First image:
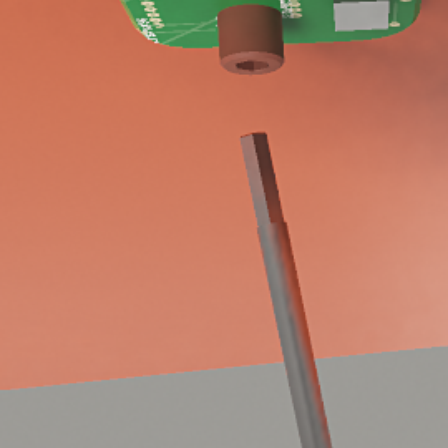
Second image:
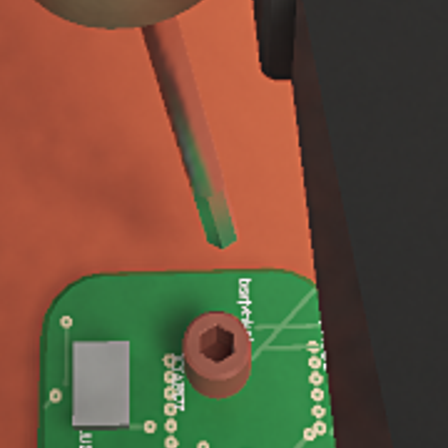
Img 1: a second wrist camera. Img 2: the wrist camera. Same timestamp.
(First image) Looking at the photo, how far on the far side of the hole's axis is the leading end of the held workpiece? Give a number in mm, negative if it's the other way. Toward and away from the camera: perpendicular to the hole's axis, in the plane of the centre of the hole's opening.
+8.8
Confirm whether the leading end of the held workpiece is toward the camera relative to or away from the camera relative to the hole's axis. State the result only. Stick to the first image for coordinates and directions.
Away
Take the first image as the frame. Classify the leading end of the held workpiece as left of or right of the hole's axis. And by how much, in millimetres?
Left, 0.3 mm
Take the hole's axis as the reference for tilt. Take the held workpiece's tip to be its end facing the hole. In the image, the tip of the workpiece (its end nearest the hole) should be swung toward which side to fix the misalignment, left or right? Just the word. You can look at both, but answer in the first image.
right
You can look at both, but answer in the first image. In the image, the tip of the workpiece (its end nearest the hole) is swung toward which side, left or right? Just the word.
left
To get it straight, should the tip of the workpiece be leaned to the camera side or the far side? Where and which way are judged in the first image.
Lean it 4° to the far side.
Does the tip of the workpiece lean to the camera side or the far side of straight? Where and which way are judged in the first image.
It leans to the camera side, by 4°.
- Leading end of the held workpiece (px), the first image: (253, 135)
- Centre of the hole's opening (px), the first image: (252, 66)
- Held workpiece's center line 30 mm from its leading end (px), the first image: (307, 400)
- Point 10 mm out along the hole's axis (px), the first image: (257, 163)
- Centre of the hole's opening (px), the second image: (216, 343)
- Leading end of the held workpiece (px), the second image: (222, 234)
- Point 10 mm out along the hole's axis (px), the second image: (215, 300)
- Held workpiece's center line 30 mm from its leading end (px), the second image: (170, 61)
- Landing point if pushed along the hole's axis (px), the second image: (223, 255)
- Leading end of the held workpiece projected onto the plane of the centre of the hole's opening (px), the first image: (250, 91)
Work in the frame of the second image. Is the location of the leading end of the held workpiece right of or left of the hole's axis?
Right
